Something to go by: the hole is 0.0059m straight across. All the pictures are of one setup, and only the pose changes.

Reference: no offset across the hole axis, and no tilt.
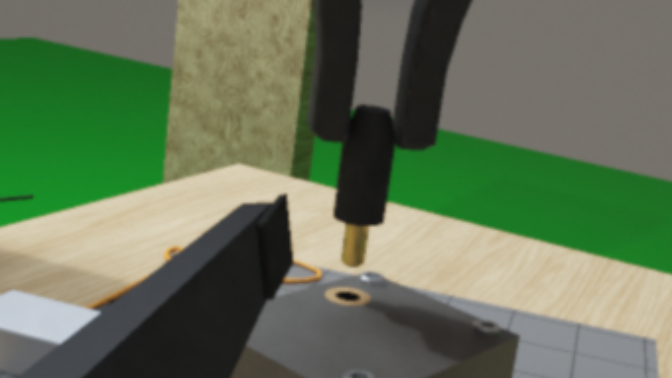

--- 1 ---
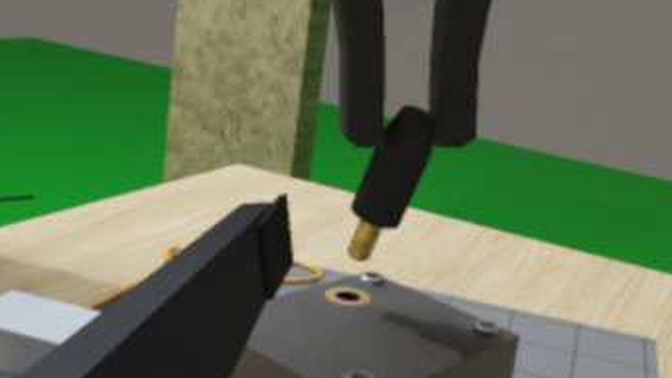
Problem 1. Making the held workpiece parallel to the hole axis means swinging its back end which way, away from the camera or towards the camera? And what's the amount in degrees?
away, 8 degrees
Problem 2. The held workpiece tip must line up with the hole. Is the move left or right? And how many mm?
left, 0.9 mm
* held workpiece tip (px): (357, 257)
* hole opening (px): (347, 296)

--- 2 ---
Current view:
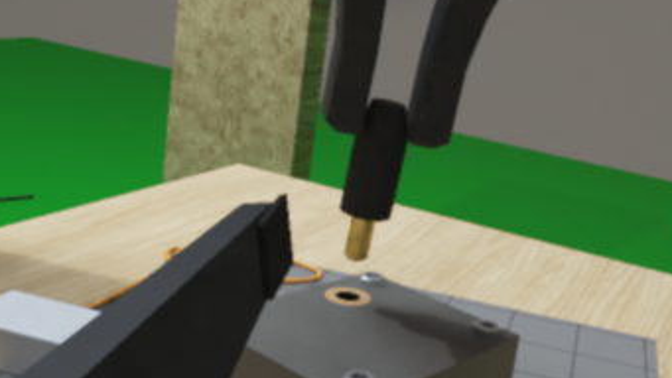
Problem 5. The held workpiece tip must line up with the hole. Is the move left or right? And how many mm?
left, 0.5 mm
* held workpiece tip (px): (355, 258)
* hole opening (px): (347, 296)

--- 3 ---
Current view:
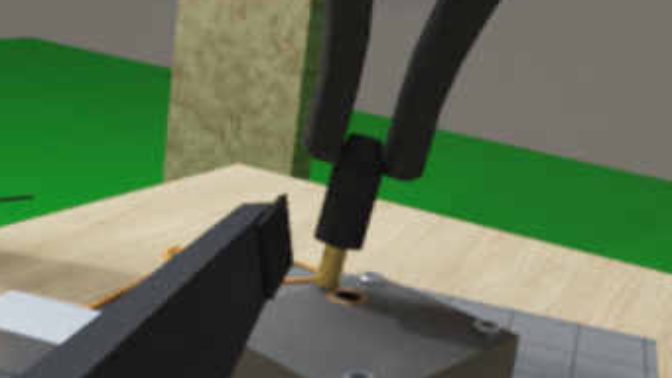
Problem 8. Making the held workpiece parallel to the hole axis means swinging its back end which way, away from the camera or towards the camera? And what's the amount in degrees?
towards, 7 degrees
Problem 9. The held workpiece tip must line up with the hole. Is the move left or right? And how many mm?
right, 5.2 mm
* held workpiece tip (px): (325, 288)
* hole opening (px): (347, 296)

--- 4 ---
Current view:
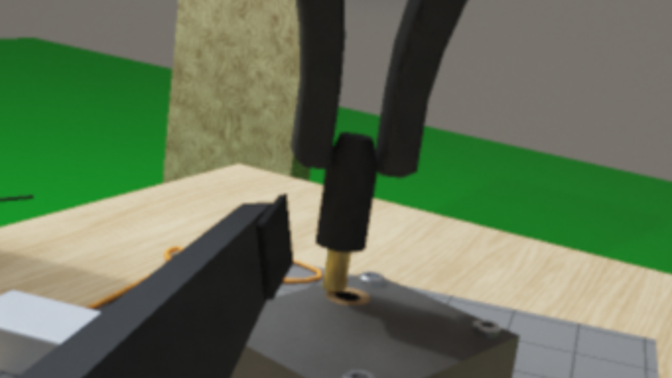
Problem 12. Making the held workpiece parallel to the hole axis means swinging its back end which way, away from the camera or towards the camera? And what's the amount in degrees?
towards, 2 degrees
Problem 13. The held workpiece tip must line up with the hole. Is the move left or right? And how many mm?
right, 3.3 mm
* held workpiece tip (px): (333, 290)
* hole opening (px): (347, 296)

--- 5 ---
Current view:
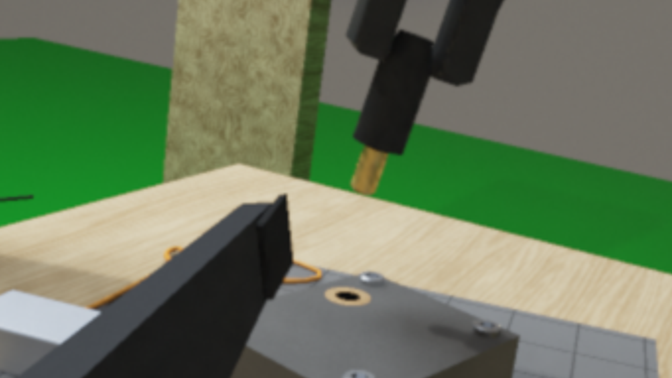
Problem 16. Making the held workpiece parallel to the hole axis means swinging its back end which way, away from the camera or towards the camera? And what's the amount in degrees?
towards, 2 degrees
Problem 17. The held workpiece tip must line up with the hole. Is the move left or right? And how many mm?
right, 0.1 mm
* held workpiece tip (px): (361, 191)
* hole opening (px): (347, 296)

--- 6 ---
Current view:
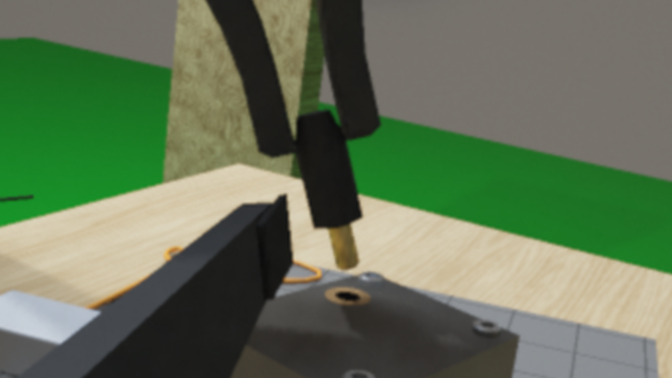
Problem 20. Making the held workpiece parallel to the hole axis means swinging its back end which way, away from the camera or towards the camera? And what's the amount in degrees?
towards, 4 degrees
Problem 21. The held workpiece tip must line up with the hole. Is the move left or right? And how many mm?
right, 0.6 mm
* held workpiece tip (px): (348, 267)
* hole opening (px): (347, 296)

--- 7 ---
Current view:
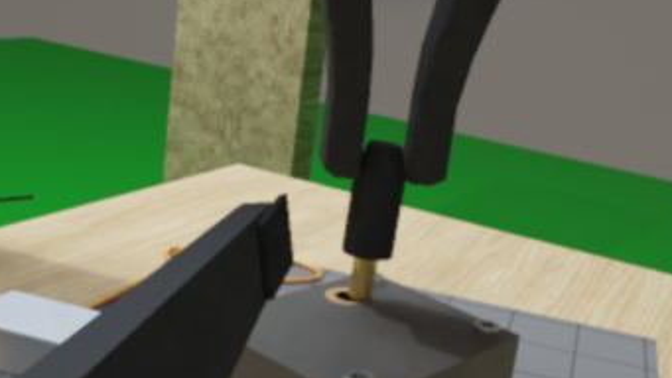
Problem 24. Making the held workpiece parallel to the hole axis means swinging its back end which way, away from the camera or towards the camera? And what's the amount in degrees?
towards, 2 degrees
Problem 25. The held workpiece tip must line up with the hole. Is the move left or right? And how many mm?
left, 2.7 mm
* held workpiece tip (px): (359, 298)
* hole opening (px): (347, 296)
